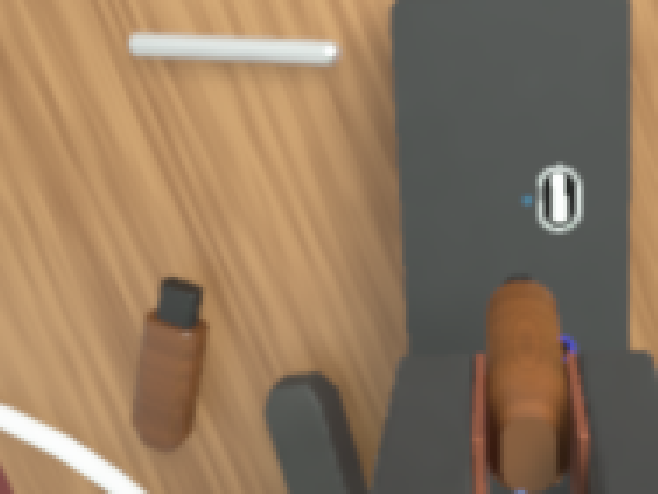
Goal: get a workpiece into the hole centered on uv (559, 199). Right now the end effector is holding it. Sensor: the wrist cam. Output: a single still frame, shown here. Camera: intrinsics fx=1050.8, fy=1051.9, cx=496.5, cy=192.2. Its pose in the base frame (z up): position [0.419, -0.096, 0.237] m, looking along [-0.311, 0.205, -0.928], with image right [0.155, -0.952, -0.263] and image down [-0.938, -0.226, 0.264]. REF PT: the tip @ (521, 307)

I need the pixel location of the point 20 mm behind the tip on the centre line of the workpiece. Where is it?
(523, 355)
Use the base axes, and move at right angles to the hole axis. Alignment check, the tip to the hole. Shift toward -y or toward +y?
-y
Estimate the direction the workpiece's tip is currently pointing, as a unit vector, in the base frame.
[-0.05, 0.26, -0.97]
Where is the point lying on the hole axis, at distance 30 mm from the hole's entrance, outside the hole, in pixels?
(569, 246)
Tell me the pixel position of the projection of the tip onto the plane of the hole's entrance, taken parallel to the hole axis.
(517, 239)
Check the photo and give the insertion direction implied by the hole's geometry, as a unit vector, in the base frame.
[-0.05, 0.26, -0.96]
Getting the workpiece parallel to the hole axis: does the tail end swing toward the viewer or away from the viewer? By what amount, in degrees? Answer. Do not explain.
0.2° away
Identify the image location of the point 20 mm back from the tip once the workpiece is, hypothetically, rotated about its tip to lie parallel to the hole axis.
(523, 356)
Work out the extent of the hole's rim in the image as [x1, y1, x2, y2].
[541, 170, 577, 227]
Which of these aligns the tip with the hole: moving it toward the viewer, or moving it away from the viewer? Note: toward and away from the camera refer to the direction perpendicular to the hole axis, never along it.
toward
